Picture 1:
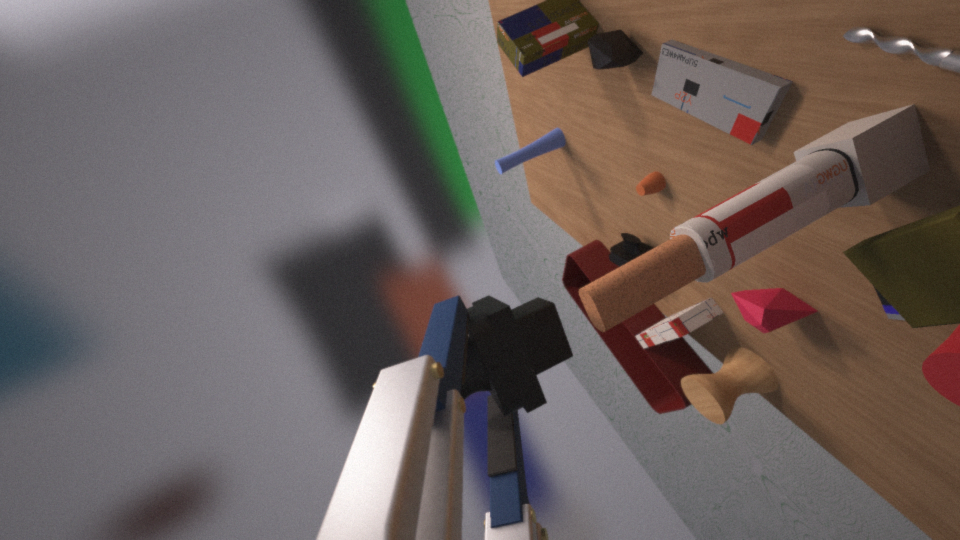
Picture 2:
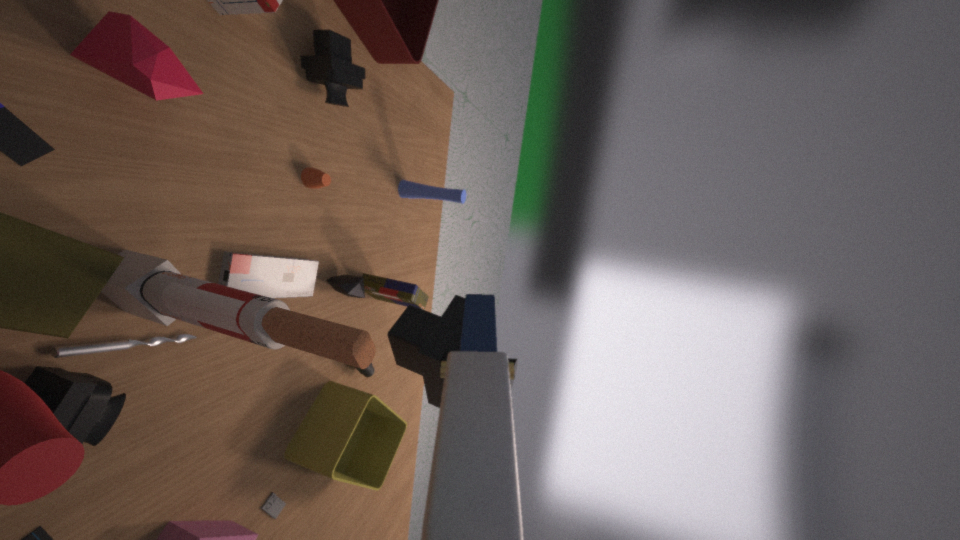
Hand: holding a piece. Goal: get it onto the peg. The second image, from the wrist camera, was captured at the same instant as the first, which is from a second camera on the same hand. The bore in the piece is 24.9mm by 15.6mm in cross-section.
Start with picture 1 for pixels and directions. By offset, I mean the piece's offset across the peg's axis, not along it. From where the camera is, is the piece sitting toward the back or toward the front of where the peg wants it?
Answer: back

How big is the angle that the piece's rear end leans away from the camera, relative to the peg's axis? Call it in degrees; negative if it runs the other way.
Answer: -6

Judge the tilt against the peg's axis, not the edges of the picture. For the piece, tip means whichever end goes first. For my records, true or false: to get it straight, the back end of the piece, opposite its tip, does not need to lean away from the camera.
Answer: False

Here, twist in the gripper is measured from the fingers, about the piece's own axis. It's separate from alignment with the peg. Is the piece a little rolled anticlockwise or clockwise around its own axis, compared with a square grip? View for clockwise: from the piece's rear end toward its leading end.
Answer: anticlockwise

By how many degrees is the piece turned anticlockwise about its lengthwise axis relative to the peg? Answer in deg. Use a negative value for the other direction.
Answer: 0
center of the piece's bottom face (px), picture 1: x=555, y=325
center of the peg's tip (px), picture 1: x=591, y=310
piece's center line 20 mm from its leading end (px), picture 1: x=520, y=342
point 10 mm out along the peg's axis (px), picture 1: x=573, y=320
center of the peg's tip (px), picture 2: x=364, y=350
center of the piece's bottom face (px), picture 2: x=402, y=335
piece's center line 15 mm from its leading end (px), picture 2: x=428, y=345
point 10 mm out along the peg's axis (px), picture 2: x=381, y=355
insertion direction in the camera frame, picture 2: [-0.95, -0.18, 0.27]
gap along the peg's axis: 16.2 mm
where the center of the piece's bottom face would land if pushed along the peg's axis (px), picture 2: x=376, y=328
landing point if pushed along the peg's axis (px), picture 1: x=582, y=310

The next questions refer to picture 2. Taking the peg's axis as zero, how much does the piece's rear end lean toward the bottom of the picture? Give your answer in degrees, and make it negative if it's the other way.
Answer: +6

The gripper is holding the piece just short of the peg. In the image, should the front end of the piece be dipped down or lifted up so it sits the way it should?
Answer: down
